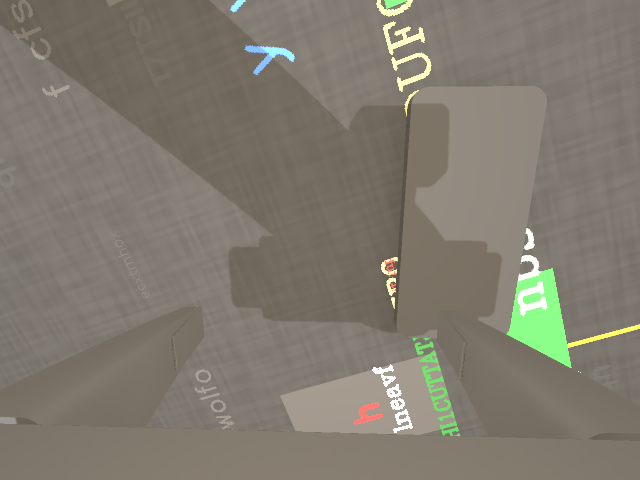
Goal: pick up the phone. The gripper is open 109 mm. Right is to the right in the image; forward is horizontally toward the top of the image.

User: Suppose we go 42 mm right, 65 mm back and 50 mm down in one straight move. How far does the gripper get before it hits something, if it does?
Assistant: All the way
